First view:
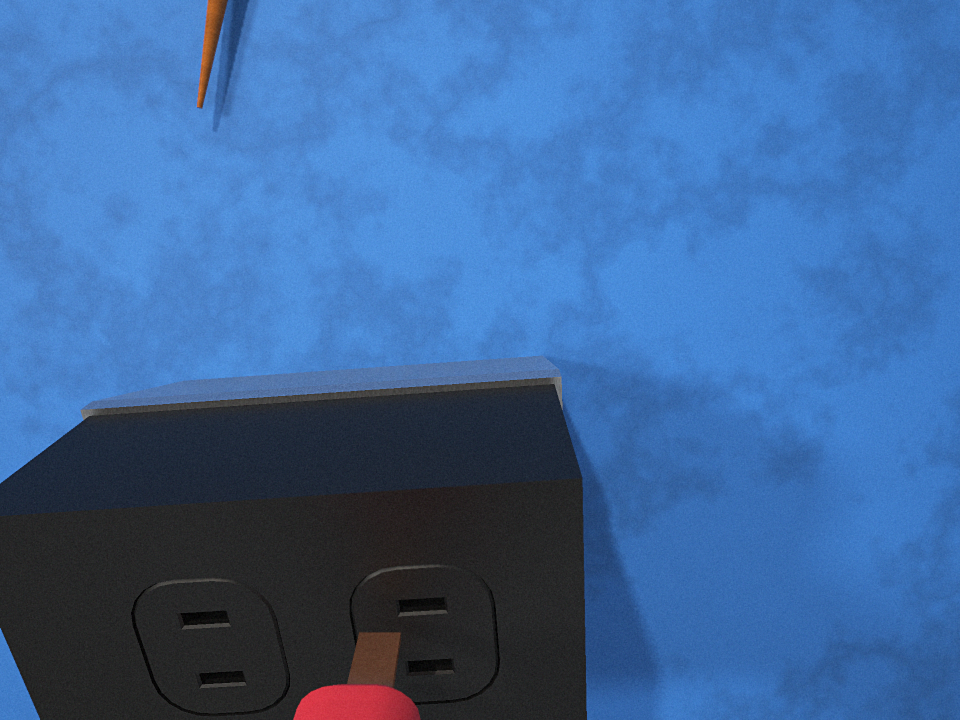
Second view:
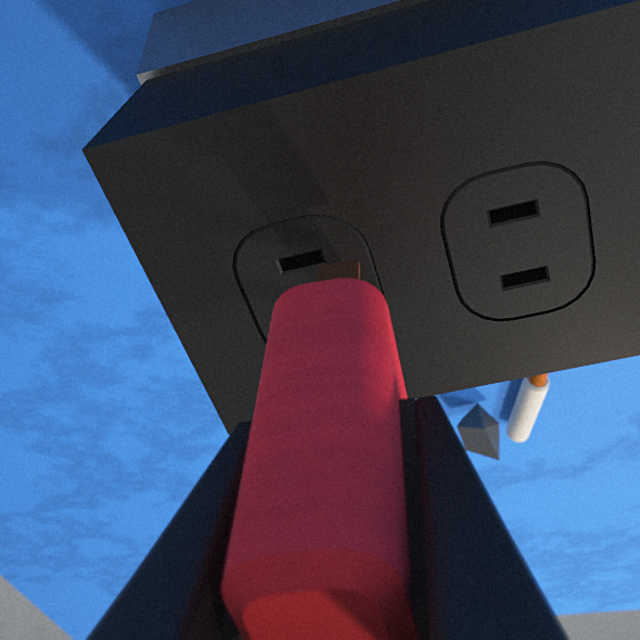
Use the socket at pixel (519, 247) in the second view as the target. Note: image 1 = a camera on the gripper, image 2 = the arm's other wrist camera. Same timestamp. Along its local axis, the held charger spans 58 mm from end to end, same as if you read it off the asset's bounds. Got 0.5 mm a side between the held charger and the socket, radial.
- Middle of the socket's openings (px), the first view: (212, 650)
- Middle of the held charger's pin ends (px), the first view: (382, 666)
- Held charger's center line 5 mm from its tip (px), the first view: (377, 693)
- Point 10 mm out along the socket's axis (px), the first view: (185, 703)
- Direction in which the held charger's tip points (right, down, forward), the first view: [0.00, -0.34, 0.94]
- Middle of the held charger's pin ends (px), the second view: (347, 297)
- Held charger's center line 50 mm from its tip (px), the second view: (338, 595)
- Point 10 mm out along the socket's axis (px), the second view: (532, 281)
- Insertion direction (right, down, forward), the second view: [0.01, -0.51, 0.86]
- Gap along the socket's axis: 0.5 cm
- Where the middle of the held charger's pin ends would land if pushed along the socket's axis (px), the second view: (348, 281)
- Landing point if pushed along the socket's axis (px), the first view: (386, 643)
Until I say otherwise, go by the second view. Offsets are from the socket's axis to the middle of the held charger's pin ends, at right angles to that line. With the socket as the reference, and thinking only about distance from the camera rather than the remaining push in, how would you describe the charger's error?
Further from the camera than the target
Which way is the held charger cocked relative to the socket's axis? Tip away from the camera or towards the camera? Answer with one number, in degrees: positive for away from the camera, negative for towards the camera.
-1
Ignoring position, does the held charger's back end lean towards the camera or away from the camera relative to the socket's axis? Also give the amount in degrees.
Away, 1°
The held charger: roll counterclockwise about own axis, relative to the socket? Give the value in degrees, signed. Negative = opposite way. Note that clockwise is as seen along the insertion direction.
-4
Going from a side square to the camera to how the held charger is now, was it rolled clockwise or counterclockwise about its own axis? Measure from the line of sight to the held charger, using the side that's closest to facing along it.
Counterclockwise
